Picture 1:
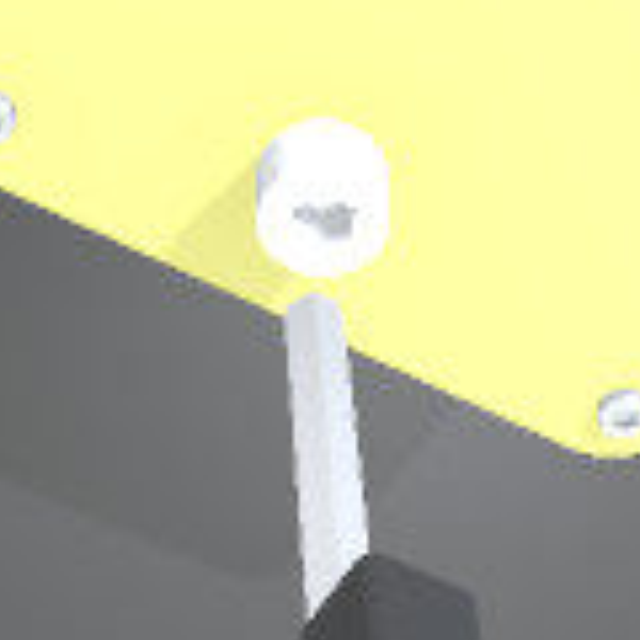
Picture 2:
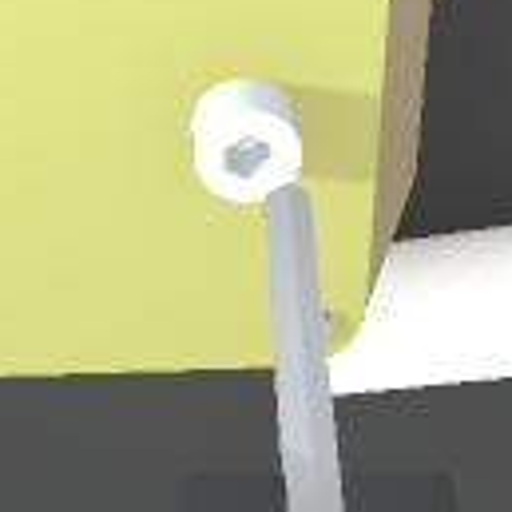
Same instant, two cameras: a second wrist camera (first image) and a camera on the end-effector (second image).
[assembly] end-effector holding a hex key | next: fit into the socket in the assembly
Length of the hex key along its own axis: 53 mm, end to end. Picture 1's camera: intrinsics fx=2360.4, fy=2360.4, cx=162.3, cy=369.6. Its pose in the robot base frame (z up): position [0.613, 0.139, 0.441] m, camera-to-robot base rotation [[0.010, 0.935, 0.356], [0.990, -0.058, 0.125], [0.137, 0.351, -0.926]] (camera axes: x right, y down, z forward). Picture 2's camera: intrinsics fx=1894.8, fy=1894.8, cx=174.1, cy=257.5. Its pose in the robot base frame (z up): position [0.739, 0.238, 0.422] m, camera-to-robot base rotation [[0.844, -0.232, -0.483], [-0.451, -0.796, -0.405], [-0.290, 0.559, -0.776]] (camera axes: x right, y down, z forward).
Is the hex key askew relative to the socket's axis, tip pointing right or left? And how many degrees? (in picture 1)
Left, 1.7°
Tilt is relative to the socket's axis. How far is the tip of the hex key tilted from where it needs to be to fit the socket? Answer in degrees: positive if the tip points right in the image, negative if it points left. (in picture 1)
-1.7°
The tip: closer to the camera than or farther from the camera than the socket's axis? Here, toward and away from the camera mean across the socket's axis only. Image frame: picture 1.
Farther
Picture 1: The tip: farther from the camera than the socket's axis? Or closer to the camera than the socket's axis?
Farther
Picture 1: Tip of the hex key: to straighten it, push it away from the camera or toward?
Toward
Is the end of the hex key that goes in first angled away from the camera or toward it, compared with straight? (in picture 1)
away
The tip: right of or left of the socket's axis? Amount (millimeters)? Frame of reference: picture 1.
Left, 1 mm
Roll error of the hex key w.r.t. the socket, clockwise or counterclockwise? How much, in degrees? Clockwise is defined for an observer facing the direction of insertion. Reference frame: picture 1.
0.0°
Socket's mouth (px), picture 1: (323,224)
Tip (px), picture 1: (313,315)
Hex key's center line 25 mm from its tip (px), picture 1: (334,544)
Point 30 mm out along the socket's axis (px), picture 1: (337,501)
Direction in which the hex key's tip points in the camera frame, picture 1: [0.00, -0.58, 0.81]
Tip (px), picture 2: (287,201)
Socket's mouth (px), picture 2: (249,160)
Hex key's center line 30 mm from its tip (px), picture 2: (306,428)
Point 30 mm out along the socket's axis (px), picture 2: (282,370)
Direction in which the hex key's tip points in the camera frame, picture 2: [0.00, -0.58, 0.81]
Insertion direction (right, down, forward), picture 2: [-0.05, -0.58, 0.81]
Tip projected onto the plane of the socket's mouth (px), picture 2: (278,155)
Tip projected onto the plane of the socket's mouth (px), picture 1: (311,253)
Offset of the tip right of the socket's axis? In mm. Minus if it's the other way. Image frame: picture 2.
3
